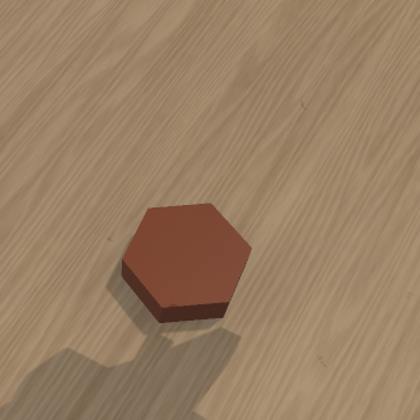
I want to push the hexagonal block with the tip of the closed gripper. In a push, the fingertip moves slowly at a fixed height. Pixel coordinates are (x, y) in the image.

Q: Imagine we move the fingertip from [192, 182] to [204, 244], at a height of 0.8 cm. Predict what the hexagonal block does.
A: It slides, and turns clockwise by about 25° (seen from above).
